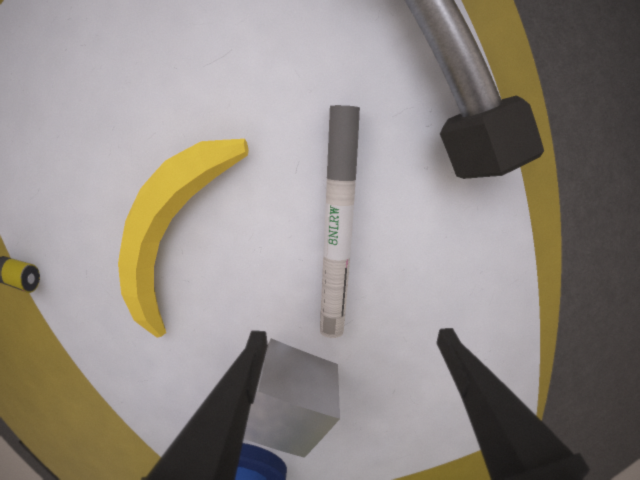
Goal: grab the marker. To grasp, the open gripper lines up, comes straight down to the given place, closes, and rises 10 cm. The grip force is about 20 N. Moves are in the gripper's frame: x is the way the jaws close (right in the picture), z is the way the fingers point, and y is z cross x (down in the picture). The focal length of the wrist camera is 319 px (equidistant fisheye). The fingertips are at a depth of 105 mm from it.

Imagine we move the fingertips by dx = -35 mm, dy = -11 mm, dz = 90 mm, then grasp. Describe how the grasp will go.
A finger hits the marker on the way in.

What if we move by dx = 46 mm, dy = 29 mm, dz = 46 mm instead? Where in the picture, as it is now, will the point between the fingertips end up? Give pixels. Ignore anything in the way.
[429, 328]

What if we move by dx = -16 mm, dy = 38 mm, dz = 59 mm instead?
[314, 331]
